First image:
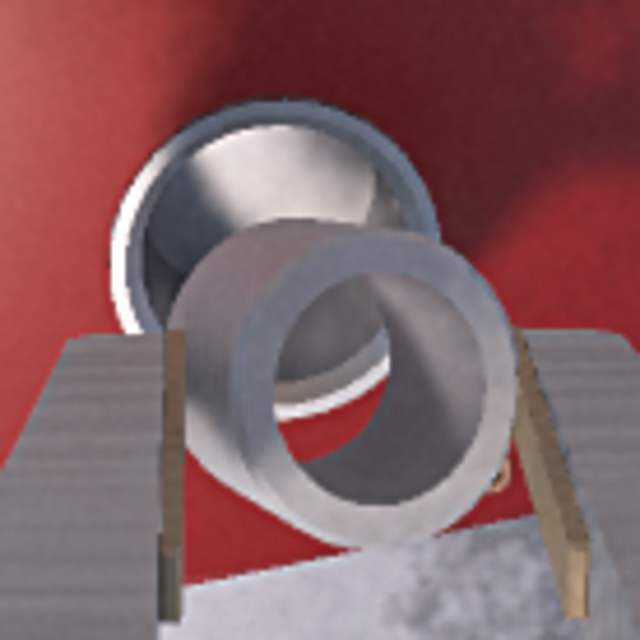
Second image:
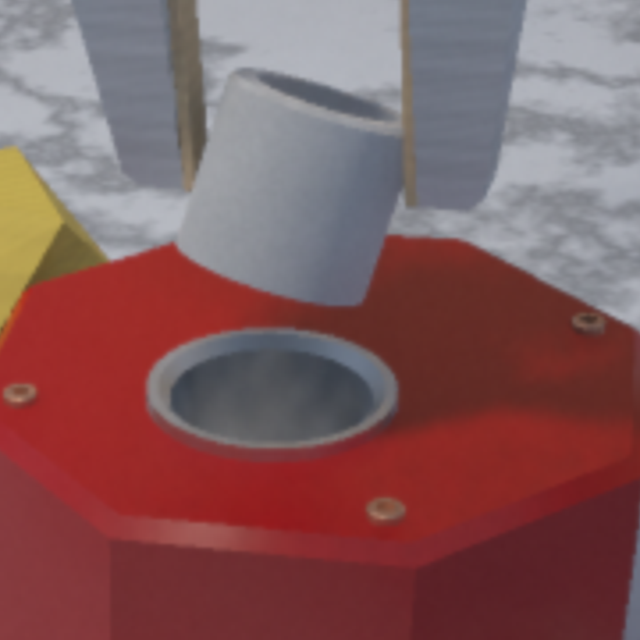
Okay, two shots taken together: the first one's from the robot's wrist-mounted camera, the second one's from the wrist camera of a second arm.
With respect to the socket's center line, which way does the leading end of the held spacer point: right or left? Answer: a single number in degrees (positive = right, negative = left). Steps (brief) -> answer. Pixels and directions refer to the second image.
Leading end at [269, 269]
20 mm back along its center line: [325, 101]
If it were straight, that would be at [274, 104]
The difference has a component of 51.1 px right
At about 9.06 px/mm, that's 51.1 / 9.06 = 5.6 mm
Its rear end leans asin(5.6 / 20) = 16° that way, so its leading end points left
Answer: -16
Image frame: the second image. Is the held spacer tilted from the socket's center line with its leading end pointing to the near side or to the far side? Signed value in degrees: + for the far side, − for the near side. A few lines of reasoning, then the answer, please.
If it were straight, the held spacer would be seen about 64° from end-on
It's seen about 78° from end-on
Its rear end leans 78 - 64 = 14° to the far side, so its leading end points to the near side
Answer: -14
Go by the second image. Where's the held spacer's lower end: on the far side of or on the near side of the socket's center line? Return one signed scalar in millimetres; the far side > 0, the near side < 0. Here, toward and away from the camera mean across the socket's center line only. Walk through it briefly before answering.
The second image: leading end at [269, 269], socket at [271, 385]
The first image: leading end at [295, 357], socket at [276, 262]
Let g be the gap along the axis, d the offset away from the second image's camera, and s the offset to the right in the second image
s ≈ -0.6 mm
In the second image it looks 13.3 mm out along the axis: 0.88 g + 0.48 d = 13.3
In the first image it looks 7.8 mm out along the axis: 0.37 g - 0.93 d - 0.05 s = 7.8
Solving: g = 16.2 mm, d = -1.9 mm
Answer: -1.9
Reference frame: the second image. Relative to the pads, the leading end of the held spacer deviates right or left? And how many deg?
15° left
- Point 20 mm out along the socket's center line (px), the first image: [301, 354]
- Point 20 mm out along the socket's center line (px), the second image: [275, 232]
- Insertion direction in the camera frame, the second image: [0.04, 0.83, 0.56]
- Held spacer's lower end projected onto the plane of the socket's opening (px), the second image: [266, 393]
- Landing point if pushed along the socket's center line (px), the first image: [276, 282]
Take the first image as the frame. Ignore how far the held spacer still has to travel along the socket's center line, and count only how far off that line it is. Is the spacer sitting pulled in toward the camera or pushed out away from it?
Pushed out away from the camera, 1.9 mm.
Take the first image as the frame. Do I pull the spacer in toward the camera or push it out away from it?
Pull it in toward the camera, 1.9 mm.
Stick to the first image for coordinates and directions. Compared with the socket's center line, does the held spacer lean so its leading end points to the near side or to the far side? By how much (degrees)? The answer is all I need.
14° to the far side
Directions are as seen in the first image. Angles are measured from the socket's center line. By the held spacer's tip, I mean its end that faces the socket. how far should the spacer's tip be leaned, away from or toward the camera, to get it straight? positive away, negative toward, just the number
-14°
